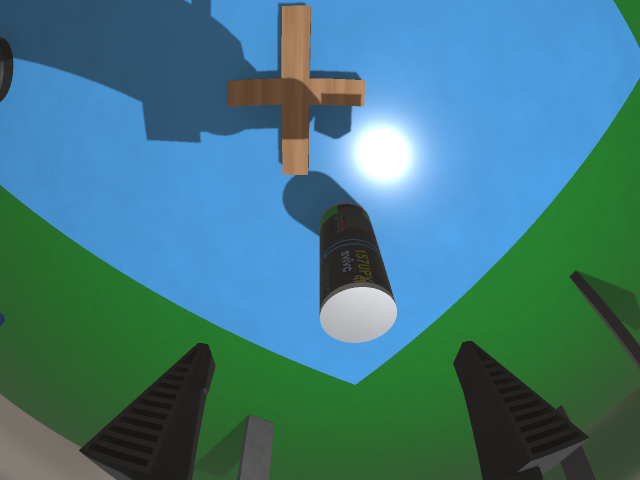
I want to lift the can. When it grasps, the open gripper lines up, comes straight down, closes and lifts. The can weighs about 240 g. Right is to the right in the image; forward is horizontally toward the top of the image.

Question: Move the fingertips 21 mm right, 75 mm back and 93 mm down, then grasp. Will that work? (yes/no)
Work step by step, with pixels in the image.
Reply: Open fingertips: [286, 325] and [419, 323]
Their height above the table: 112 mm
Way in: clear.
The fingers overlap it by 22 mm from their tips.
They only catch its edge, so the first finger pushes it aside.
Answer: no

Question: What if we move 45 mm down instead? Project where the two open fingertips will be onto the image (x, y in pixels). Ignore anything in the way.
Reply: [233, 290] and [431, 290]

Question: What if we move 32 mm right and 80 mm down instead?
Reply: [295, 255] and [460, 255]
